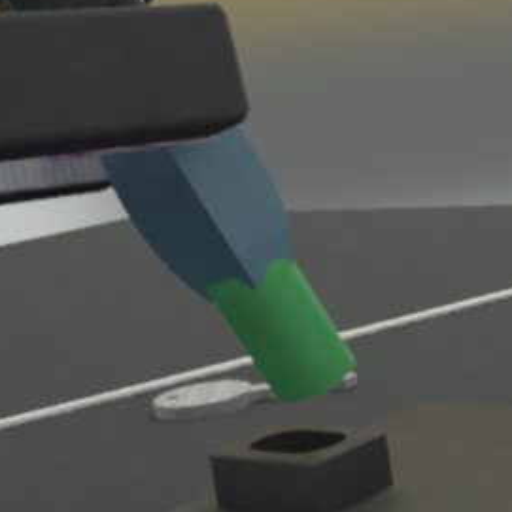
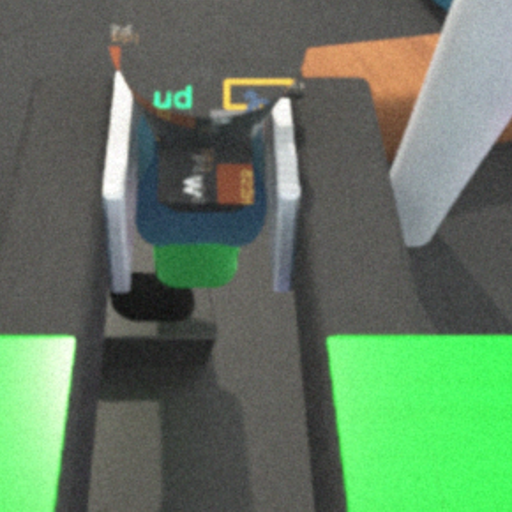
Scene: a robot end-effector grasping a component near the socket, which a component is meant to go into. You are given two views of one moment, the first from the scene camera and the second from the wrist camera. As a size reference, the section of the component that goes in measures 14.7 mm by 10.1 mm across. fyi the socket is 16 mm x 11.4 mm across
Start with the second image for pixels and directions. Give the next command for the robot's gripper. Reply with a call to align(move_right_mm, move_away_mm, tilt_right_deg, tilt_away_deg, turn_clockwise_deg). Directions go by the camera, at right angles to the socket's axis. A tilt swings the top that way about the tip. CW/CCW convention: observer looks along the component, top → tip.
align(-5.5, -2.5, 6, 23, -7)
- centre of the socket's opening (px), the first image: (297, 441)
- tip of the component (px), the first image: (317, 382)
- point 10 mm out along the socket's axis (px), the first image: (288, 379)
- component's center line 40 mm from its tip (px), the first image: (176, 160)
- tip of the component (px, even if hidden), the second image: (195, 262)
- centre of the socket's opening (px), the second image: (152, 296)
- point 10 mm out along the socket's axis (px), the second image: (163, 261)
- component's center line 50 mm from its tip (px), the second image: (202, 134)
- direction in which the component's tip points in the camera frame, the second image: [-0.03, 0.50, 0.87]
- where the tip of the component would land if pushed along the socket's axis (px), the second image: (183, 296)
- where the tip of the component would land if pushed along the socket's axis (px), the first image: (326, 443)
